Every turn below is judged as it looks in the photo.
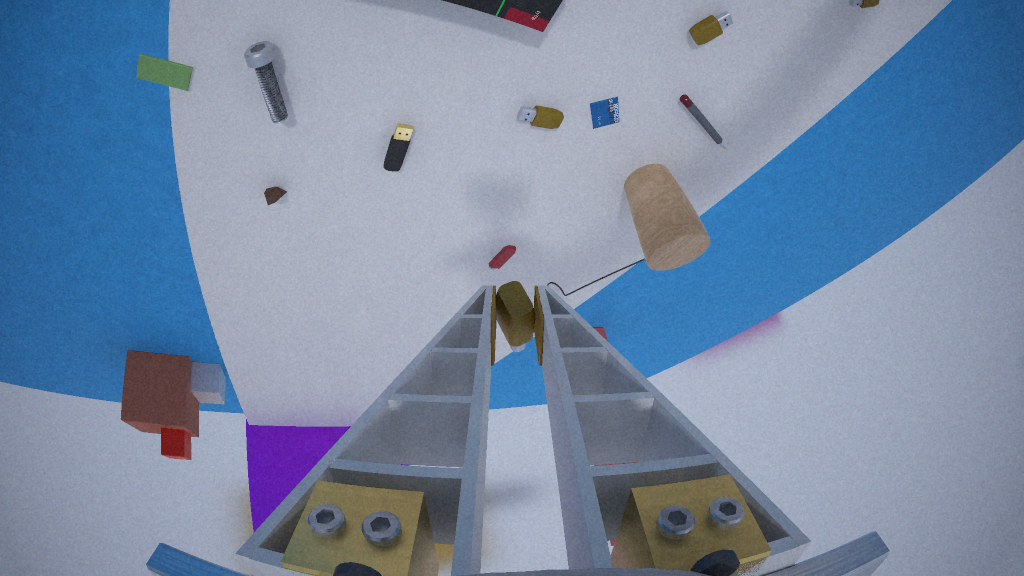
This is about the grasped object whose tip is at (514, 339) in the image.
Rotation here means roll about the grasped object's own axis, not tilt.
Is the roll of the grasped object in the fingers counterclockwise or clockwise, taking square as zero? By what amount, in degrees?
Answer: 25° counterclockwise

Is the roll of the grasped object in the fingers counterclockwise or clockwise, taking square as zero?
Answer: Counterclockwise
